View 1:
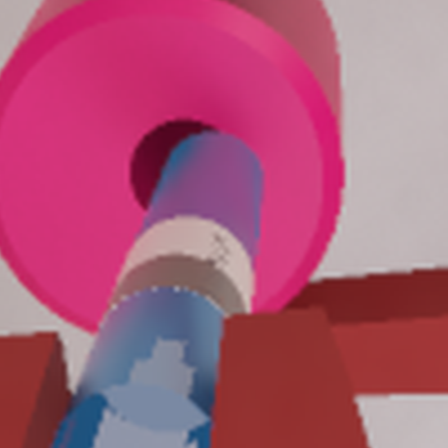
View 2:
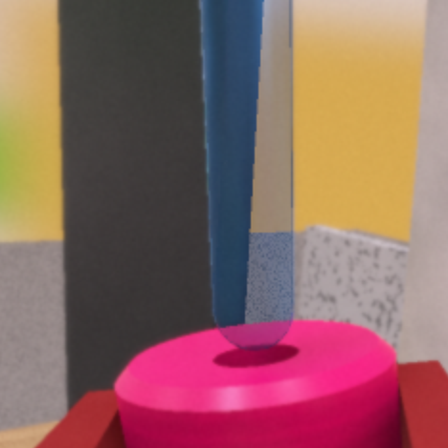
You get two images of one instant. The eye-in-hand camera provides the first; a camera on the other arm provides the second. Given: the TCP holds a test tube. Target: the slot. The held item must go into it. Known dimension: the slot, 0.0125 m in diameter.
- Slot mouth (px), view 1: (185, 175)
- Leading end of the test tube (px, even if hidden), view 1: (216, 175)
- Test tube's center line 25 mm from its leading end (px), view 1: (204, 218)
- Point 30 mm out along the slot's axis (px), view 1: (167, 260)
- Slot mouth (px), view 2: (256, 355)
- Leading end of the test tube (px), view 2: (254, 348)
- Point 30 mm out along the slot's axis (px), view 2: (226, 131)
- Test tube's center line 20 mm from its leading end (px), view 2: (251, 198)
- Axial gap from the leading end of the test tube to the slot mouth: 1.8 mm
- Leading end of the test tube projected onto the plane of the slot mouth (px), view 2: (256, 361)
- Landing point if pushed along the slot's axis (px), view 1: (217, 170)

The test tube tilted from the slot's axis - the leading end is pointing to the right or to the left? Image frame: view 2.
Left

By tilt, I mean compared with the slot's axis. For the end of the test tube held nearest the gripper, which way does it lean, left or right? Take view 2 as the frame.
right

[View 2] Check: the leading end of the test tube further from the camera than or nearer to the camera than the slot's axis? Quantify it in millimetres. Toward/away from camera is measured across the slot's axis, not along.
3.5 mm nearer

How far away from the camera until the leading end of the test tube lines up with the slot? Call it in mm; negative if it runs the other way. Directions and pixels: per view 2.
3.5

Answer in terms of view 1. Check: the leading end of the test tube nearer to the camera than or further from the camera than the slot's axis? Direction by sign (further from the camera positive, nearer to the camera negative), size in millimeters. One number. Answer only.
-1.2

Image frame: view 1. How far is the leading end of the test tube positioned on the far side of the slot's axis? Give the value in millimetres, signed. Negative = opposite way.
-1.2
